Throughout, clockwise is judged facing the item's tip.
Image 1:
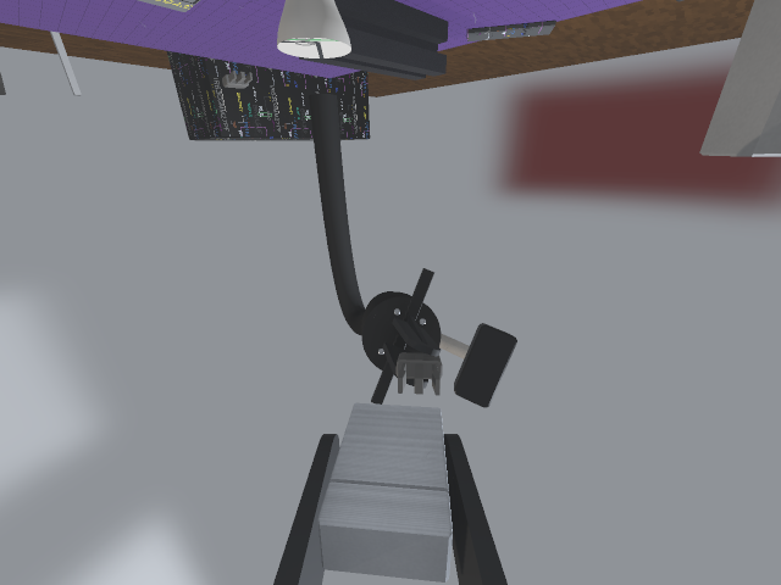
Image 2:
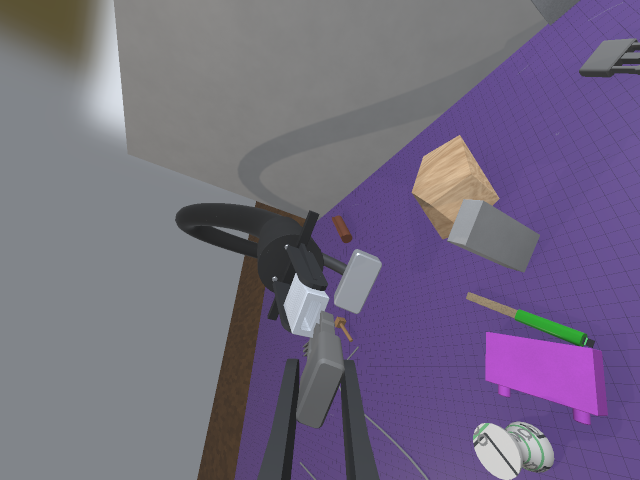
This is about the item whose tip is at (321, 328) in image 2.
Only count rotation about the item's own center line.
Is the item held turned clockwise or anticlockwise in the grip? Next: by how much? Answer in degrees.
20° anticlockwise
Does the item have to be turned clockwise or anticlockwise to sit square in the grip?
clockwise
